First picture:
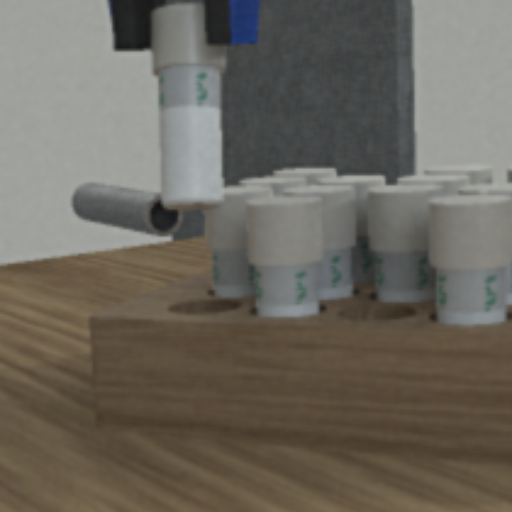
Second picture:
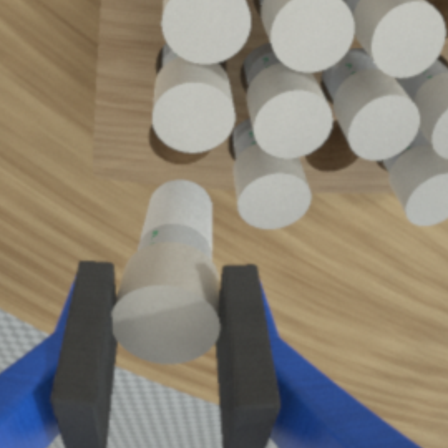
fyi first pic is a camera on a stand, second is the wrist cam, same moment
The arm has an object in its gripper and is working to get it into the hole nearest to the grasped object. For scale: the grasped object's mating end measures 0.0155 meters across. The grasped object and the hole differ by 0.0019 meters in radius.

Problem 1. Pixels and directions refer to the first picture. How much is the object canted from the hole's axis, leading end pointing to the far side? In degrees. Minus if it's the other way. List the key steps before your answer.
If it were straight, the object would be seen about 83° from end-on
It's seen about 97° from end-on
Its back end leans 97 - 83 = 14° to the far side, so its leading end points to the near side
Answer: -14
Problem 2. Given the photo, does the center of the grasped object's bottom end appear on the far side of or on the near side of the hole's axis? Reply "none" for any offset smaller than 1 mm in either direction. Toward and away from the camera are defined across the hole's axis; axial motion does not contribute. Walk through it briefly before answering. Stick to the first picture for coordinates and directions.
The first picture: leading end at [192, 206], hole at [204, 306]
The second picture: leading end at [180, 205], hole at [181, 137]
Let g be the gap along the axis, d the offset away from the first picture's camera, and s the offset to the right in the first picture
s ≈ -1.7 mm
In the first picture it looks 25.4 mm out along the axis: 0.98 g + 0.18 d = 25.4
In the second picture it looks 17.5 mm out along the axis: 0.55 g - 0.78 d - 0.29 s = 17.5
Solving: g = 26.5 mm, d = -3.1 mm
Answer: near side
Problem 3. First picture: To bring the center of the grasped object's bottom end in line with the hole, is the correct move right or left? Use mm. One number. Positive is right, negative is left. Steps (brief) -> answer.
Leading end at [192, 206], hole at [204, 306]
Gap along the axis ≈ 26.4 mm
Pushed straight in, it lands at [198, 309]
Its miss has a component of 6.5 px left
Scale that way ≈ 3.88 px/mm
Offset = 6.5 / 3.88 = 1.7 mm
Answer: 1.7
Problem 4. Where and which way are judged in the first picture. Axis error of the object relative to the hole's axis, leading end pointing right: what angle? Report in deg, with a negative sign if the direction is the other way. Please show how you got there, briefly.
Leading end at [192, 206]
30 mm back along its center line: [189, 88]
If it were straight, that would be at [185, 85]
The difference has a component of 3.6 px right
At about 4.0 px/mm, that's 3.6 / 4.0 = 0.9 mm
Its back end leans asin(0.9 / 30) = 2° that way, so its leading end points left
Answer: -2
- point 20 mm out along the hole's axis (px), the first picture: [200, 229]
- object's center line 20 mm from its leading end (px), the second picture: [175, 245]
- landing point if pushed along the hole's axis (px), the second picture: [180, 148]
